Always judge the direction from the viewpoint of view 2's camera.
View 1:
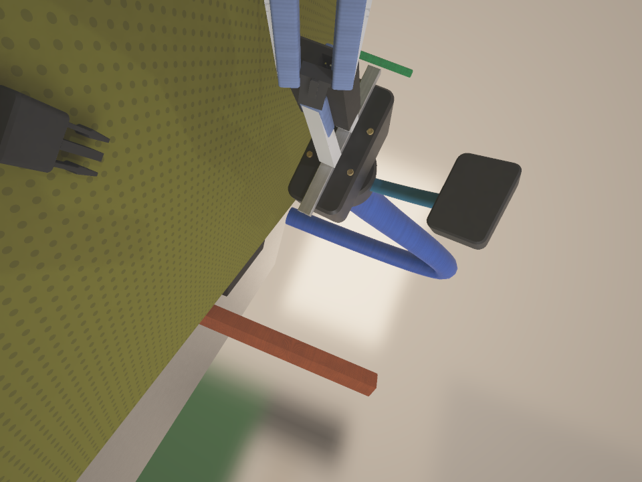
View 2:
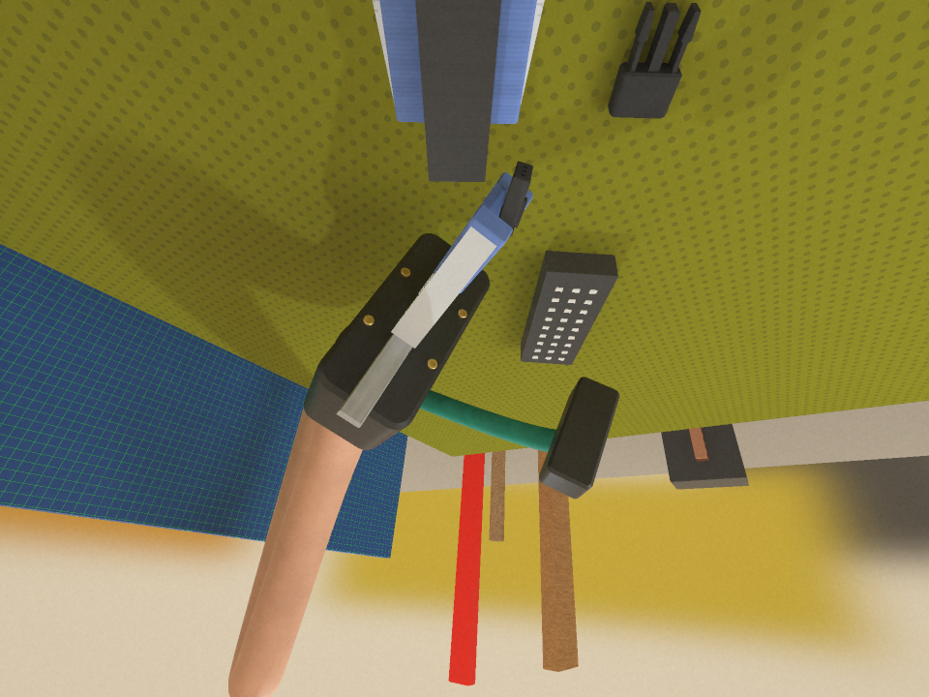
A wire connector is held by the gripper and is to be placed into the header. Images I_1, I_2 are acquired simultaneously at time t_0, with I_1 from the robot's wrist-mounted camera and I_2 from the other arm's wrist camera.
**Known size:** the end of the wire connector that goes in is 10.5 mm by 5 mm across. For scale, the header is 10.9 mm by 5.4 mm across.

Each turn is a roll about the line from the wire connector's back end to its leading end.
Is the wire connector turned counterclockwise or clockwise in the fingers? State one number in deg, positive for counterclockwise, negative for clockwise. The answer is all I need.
12
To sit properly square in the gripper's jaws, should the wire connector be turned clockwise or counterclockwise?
clockwise
